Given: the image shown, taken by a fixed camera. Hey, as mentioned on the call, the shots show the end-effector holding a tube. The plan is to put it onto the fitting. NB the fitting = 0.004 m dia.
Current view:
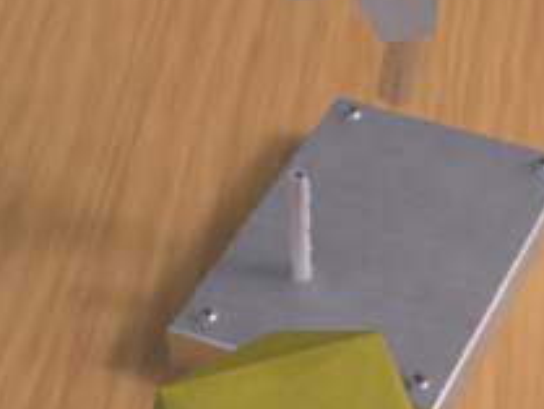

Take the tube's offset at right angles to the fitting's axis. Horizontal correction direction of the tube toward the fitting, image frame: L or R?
L

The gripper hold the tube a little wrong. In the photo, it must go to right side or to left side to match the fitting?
Left side

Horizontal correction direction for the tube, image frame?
left

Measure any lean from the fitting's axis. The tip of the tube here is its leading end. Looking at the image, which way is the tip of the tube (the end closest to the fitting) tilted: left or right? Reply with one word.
left

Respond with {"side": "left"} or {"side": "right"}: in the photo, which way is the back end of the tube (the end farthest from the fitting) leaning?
{"side": "right"}

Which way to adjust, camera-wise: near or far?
Near.
